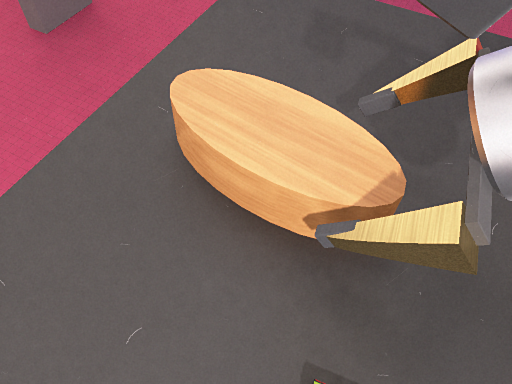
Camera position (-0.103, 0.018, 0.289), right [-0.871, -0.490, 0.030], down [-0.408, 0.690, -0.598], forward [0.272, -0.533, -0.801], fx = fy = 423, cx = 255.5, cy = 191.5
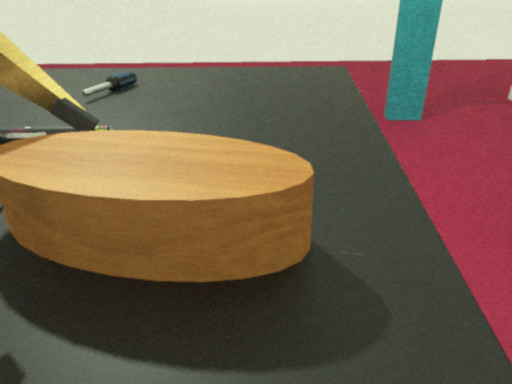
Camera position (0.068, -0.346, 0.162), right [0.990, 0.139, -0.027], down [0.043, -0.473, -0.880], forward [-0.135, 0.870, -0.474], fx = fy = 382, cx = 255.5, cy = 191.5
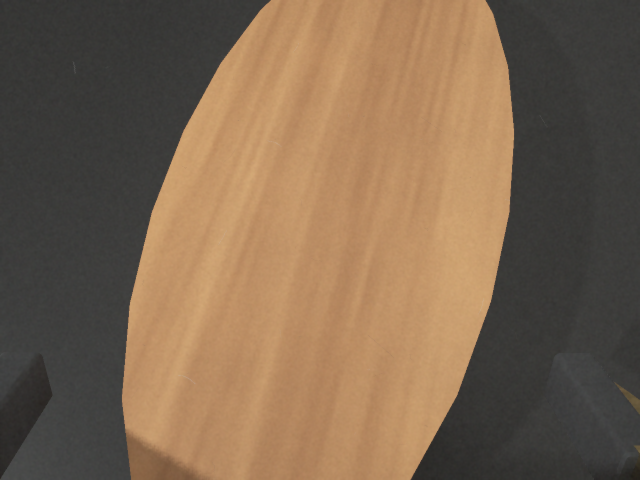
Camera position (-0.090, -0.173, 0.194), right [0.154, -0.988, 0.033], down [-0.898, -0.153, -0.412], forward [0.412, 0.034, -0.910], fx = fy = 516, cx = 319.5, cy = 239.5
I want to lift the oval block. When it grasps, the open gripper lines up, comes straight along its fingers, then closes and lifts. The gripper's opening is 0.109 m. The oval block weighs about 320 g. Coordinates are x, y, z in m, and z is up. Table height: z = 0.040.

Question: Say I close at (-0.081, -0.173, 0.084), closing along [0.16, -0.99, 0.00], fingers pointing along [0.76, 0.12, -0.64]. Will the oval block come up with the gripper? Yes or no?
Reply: No
